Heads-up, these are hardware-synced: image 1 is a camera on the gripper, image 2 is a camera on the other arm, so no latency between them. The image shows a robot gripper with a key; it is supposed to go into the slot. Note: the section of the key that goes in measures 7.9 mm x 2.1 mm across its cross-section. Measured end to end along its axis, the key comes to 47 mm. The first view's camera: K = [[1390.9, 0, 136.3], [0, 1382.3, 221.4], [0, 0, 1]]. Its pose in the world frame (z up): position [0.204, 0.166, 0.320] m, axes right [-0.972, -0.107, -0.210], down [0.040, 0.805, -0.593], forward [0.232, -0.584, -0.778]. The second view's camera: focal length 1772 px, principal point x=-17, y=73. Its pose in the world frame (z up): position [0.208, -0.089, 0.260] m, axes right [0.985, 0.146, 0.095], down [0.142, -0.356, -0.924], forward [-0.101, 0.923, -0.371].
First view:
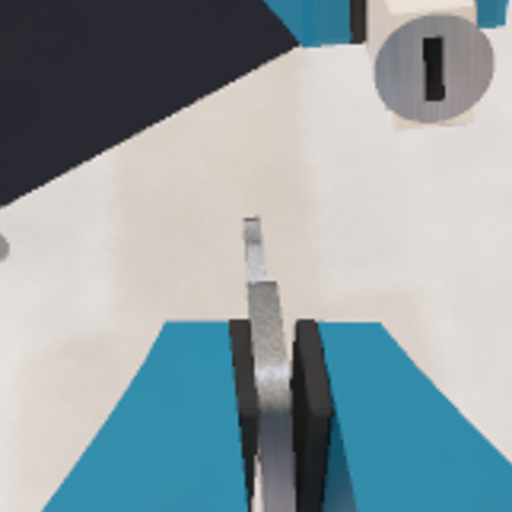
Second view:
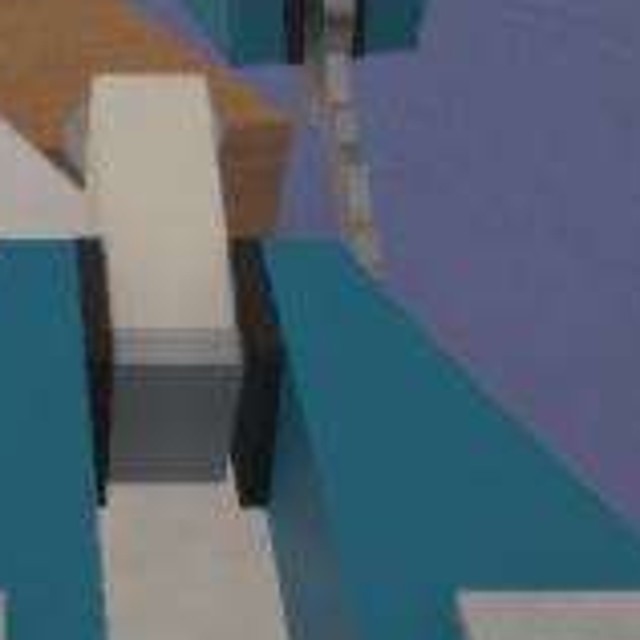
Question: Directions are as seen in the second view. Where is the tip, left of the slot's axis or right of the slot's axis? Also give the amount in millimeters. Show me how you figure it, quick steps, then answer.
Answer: Tip at x=368, y=271, slot at x=143, y=136
Gap along the axis ≈ 0.2 mm
Pushed straight in, it lands at x=368, y=273
Its miss has a component of 201.5 px right
Scale that way ≈ 11.05 px/mm
Offset = 201.5 / 11.05 = 18.2 mm
Answer: right, 18.2 mm
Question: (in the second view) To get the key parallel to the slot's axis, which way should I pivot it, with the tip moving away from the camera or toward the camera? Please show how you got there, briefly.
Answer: Tip at x=368, y=271
30 mm back along its center line: x=327, y=51
If it were straight, that would be at x=324, y=57
The difference has a component of 5.7 px toward the camera
At about 6.74 px/mm, that's 5.7 / 6.74 = 0.8 mm
Its tail end leans asin(0.8 / 30) = 2° that way, so its tip points away from the camera
Answer: toward
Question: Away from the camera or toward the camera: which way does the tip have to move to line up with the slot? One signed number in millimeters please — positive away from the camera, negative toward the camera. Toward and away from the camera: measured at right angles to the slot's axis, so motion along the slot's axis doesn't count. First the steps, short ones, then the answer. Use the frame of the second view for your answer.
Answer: The second view: tip at x=368, y=271, slot at x=143, y=136
The first view: tip at x=251, y=225, slot at x=433, y=69
Let g be the gap along the axis, d the offset away from the second view's camera, and s the offset to the right in the second view
s ≈ 18.2 mm
In the second view it looks -14.7 mm out along the axis: 0.71 g - 0.7 d + 0.06 s = -14.7
In the first view it looks 9.1 mm out along the axis: 0.45 g + 0.76 d - 0.46 s = 9.1
Solving: g = 0.3 mm, d = 22.8 mm
Answer: -22.8
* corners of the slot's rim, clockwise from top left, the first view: x=423, y=38, x=443, y=36, x=444, y=99, x=424, y=101
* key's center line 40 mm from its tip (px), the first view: x=272, y=425
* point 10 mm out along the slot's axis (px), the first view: x=450, y=107
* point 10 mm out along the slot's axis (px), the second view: x=136, y=59
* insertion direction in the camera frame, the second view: [0.00, 0.69, -0.73]
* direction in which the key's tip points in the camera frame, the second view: [-0.01, 0.71, -0.71]
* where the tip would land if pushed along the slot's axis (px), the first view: x=251, y=225
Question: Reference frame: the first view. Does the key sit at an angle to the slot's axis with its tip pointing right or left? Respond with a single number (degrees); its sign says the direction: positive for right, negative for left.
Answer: 0
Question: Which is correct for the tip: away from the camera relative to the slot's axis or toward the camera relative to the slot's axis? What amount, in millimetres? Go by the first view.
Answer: away, 14.6 mm
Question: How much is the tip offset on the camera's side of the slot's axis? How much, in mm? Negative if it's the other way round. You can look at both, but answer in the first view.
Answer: -14.6
